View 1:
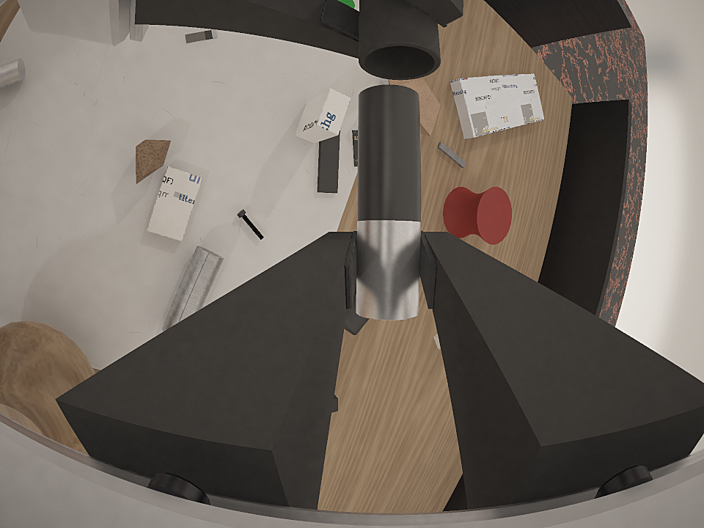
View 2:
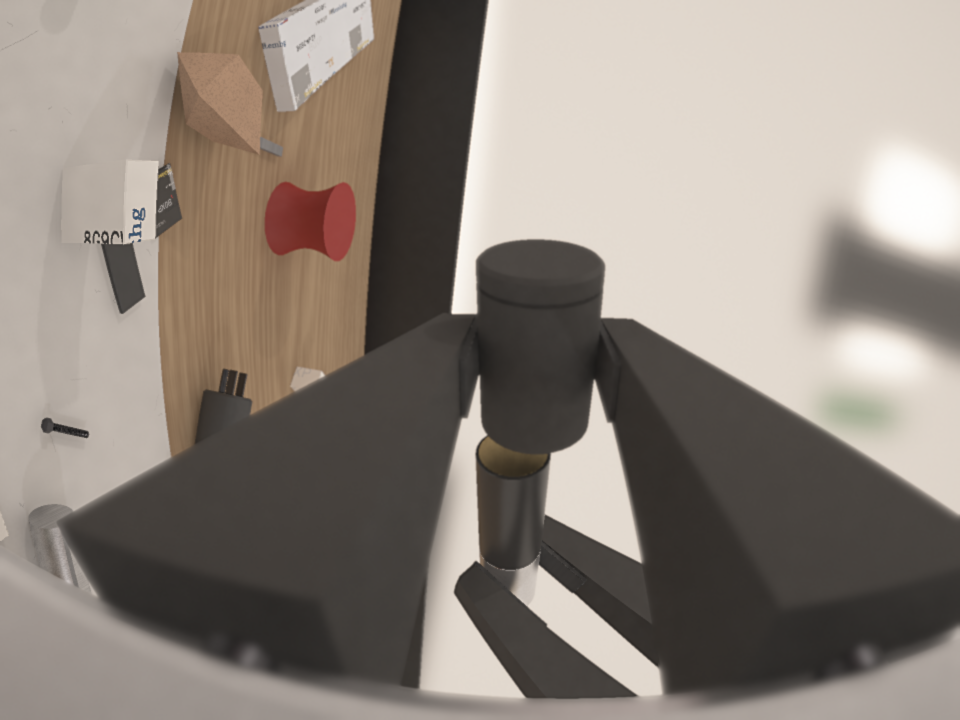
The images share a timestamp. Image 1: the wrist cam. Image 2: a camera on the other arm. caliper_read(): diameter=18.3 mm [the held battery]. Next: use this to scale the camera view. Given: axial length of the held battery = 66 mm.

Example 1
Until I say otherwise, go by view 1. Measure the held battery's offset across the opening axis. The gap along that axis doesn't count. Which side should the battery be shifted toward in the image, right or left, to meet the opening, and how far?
Right, 3.4 mm
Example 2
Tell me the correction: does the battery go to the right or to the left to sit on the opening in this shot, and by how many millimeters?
To the right, 3.4 millimeters
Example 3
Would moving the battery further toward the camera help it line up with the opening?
Yes
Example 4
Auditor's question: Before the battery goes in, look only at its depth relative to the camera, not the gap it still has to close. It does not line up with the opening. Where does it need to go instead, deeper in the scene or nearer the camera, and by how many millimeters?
Nearer the camera, 3.4 mm
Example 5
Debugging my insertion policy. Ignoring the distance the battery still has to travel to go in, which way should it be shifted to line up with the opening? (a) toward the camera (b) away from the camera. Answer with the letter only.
a
